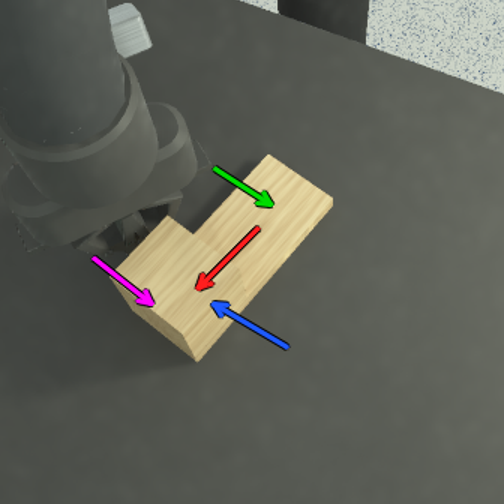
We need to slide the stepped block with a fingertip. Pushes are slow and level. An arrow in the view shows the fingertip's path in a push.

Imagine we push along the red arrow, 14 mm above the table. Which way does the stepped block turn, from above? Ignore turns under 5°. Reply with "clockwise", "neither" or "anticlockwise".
neither
